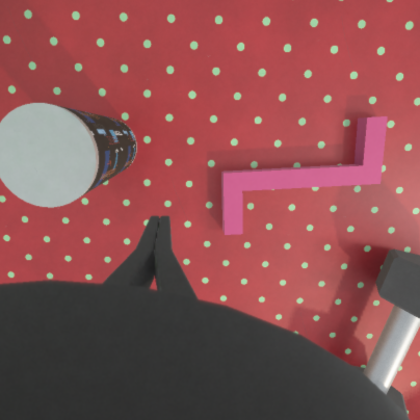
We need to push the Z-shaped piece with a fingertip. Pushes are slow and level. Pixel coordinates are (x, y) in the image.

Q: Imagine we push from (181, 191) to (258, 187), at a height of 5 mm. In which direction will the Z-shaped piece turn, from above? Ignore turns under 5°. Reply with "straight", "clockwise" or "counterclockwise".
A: straight
